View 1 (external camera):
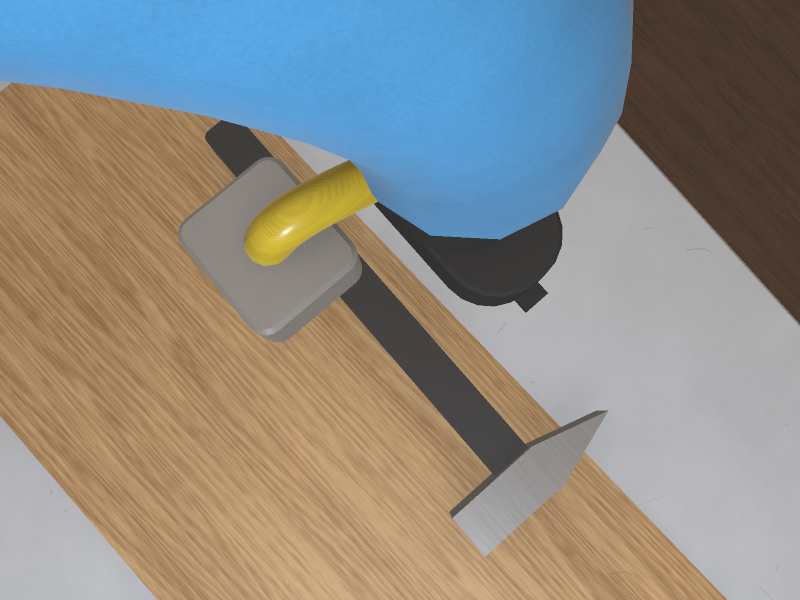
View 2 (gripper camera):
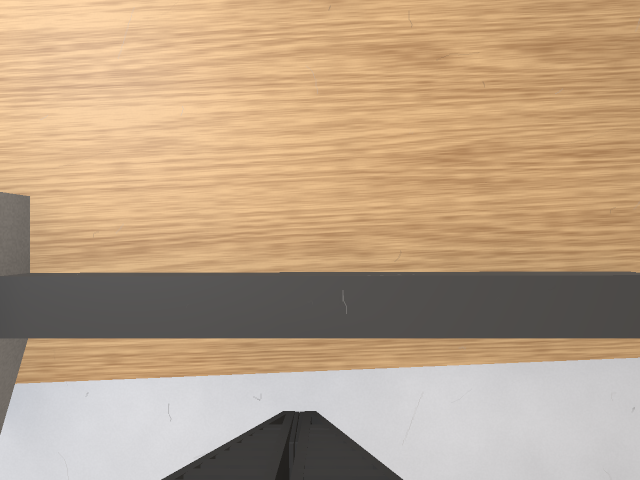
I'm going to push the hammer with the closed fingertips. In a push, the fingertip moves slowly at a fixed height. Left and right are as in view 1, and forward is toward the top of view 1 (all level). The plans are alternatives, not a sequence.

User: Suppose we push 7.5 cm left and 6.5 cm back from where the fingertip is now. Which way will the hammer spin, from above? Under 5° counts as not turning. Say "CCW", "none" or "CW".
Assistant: CCW

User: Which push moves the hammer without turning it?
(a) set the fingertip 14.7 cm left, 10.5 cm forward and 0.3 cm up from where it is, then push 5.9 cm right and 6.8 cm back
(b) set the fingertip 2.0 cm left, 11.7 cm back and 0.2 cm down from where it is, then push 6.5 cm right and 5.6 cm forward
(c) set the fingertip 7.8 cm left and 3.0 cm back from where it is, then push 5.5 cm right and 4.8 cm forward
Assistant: (a)

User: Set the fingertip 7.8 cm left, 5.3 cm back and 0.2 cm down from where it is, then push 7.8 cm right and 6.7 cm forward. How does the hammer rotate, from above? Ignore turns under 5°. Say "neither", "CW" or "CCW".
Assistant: CW

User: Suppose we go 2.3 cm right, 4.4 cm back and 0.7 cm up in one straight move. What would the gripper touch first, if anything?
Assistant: Nothing

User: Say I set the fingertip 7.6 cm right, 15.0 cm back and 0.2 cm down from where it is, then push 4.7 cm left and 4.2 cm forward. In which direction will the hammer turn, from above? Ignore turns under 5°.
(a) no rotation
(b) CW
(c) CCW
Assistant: a

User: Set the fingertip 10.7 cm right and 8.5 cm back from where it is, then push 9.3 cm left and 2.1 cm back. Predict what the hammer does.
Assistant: It slides, and turns counterclockwise by about 40° (seen from above).

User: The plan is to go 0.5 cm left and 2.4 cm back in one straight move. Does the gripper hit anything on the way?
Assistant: No

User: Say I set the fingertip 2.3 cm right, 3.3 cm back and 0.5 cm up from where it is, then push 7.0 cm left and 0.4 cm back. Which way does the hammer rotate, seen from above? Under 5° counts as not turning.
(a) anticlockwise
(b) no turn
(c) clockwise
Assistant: a

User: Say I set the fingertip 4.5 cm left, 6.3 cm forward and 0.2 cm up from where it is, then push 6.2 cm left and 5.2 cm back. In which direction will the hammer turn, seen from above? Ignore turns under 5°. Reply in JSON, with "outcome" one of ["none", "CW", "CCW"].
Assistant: {"outcome": "CCW"}

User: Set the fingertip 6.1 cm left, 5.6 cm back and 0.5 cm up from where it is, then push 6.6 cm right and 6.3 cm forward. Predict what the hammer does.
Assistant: It slides, and turns clockwise by about 35° (seen from above).

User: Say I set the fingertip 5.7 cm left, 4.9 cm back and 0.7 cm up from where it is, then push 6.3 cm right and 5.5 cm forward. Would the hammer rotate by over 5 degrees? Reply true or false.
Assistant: true

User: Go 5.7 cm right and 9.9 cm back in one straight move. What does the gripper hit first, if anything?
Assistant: The hammer

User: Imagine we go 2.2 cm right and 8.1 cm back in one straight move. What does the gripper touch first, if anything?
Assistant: The hammer

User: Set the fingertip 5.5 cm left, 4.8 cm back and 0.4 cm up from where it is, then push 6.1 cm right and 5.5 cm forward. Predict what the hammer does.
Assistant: It slides, and turns clockwise by about 35° (seen from above).
